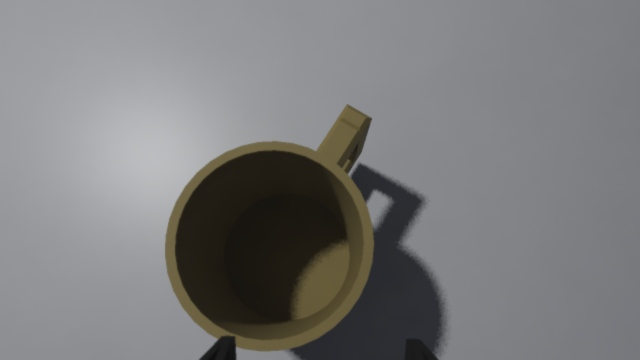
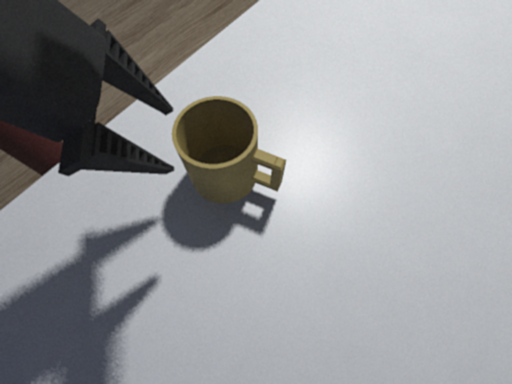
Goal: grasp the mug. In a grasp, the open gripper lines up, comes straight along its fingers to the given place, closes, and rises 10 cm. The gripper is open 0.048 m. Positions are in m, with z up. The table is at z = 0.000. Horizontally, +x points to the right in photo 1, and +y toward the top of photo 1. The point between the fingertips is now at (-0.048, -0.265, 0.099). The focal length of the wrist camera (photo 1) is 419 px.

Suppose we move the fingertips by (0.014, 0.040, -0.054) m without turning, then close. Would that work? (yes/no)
yes

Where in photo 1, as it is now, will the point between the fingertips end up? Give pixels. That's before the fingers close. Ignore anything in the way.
(352, 231)

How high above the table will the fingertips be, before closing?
0.045 m
